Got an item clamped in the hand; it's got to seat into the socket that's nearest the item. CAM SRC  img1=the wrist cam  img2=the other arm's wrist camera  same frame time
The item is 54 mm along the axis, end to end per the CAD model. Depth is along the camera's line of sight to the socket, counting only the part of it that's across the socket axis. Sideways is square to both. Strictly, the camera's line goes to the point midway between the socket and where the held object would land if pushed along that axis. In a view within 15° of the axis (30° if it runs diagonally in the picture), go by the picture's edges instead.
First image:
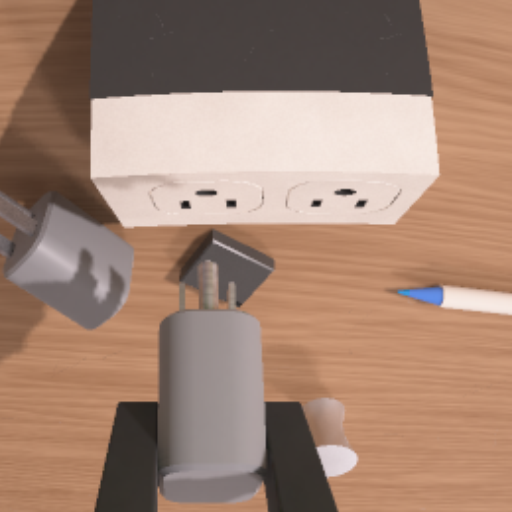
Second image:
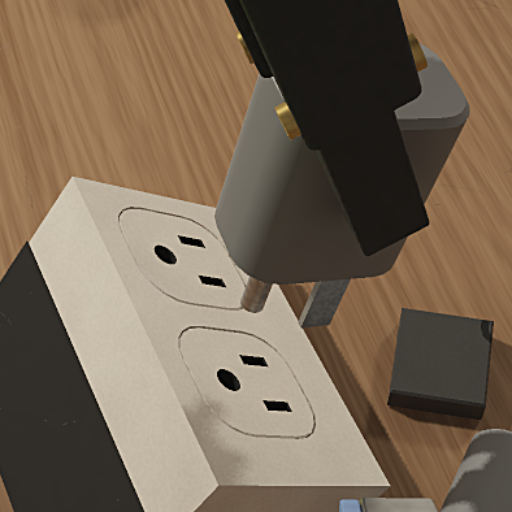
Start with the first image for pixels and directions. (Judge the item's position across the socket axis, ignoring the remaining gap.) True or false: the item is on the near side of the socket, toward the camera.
True
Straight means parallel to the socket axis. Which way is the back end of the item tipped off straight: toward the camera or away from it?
The back end is tipped toward the camera.
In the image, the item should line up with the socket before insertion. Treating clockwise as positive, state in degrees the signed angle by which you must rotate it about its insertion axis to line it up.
-5°
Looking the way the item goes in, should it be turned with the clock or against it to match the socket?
Against it
